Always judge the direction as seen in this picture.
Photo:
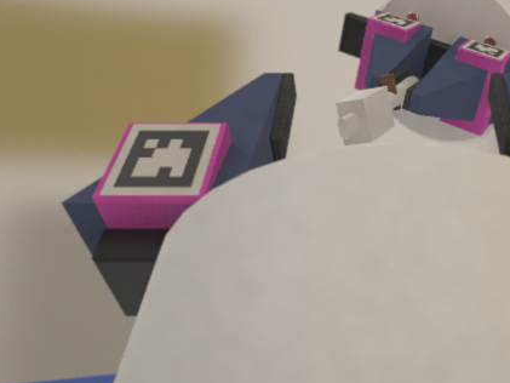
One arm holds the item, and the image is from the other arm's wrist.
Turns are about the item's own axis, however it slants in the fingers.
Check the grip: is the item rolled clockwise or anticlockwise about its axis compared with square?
Anticlockwise
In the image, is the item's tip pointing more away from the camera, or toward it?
Toward
